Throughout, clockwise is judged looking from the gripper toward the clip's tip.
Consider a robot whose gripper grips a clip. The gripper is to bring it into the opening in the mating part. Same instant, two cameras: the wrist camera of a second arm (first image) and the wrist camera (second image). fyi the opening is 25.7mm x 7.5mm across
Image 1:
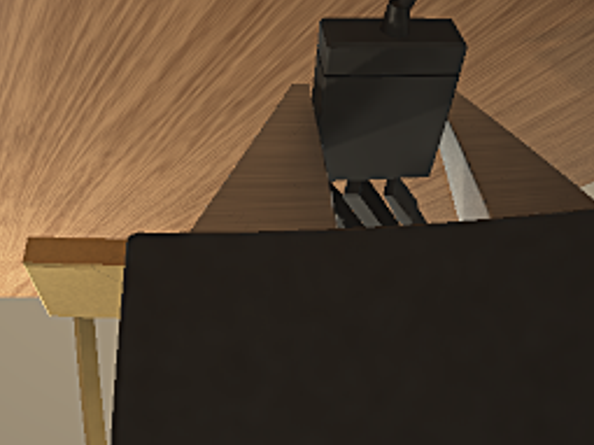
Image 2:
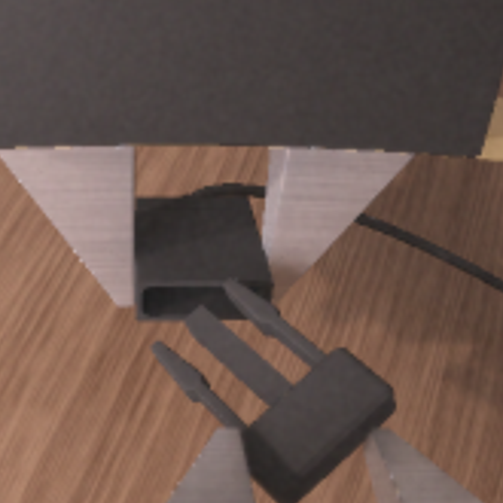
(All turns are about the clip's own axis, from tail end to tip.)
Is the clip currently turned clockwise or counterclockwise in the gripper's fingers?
Counterclockwise
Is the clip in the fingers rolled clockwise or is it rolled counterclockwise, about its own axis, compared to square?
Counterclockwise
